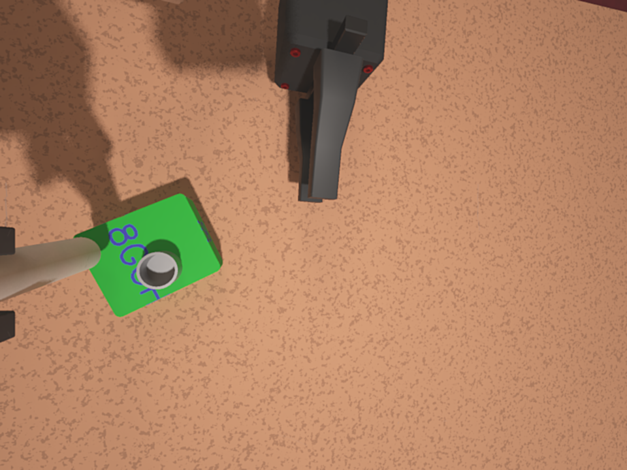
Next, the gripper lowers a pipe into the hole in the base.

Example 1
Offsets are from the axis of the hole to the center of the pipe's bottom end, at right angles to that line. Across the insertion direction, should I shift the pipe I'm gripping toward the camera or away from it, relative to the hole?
I should shift it toward the camera.

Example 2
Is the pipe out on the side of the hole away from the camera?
Yes

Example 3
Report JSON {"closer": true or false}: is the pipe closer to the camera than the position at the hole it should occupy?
{"closer": false}

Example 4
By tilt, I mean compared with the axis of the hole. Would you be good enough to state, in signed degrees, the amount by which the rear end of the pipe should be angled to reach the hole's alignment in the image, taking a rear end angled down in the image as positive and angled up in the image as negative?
-5°

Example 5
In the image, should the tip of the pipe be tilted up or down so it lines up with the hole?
down

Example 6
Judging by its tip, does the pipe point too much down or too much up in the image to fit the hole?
up

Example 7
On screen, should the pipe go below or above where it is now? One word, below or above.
below

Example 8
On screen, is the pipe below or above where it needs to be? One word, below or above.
above

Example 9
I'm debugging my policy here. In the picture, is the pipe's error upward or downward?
Upward
